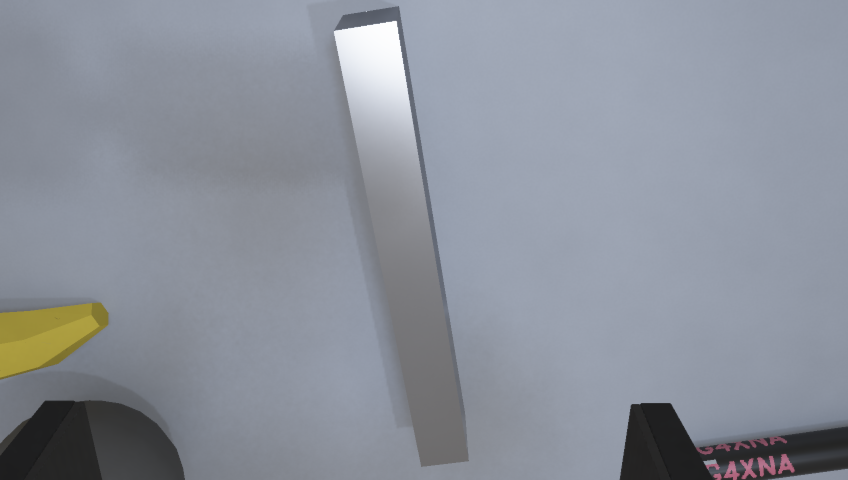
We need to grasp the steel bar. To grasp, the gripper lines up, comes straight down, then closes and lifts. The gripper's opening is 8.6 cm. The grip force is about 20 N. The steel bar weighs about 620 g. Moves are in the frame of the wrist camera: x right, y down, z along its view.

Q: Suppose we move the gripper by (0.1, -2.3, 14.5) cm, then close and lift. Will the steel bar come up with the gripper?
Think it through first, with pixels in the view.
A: Open fingertips: (275, 274) and (518, 275)
Their height above the table: 1.0 cm
Way in: clear.
The fingers overlap it by 1.7 cm from their tips.
Width at the pads: 1.9 cm
Once gripped, the pads press on it head-on.
Weight: about 620 g
Center of mass: (411, 256), 1.0 cm horizontally from the middle of where it's gripped
The pads can hold that.
Answer: Yes

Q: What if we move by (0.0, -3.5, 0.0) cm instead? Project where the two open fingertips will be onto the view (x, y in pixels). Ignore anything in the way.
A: (98, 246) and (621, 248)

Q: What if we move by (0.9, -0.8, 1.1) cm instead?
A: (171, 394) and (654, 396)

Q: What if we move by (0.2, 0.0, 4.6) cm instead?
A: (194, 399) and (578, 401)

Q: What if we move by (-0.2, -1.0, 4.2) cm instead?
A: (173, 355) and (564, 357)

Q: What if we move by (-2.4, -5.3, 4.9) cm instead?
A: (83, 164) and (460, 166)

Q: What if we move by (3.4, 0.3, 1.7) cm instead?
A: (320, 446) and (781, 448)

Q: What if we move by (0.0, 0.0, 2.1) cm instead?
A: (147, 426) and (595, 428)
